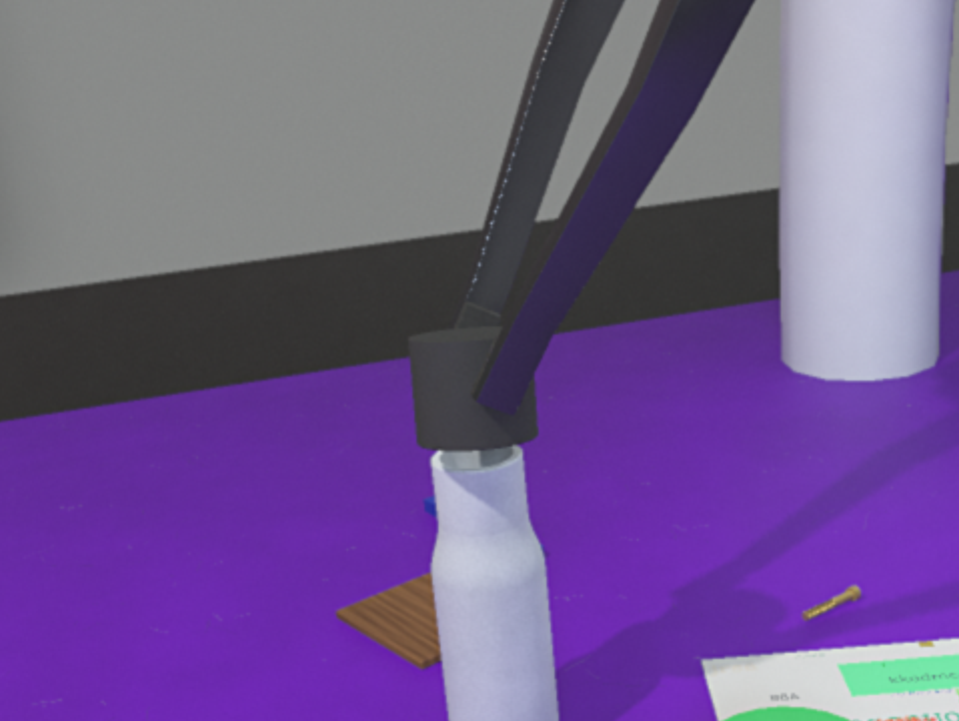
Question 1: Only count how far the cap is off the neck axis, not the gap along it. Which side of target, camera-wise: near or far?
Near.

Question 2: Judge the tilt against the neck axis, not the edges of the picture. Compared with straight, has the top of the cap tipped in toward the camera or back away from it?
It has tipped 9.4 degrees back away from the camera.

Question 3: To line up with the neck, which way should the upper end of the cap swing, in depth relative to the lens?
Toward the lens
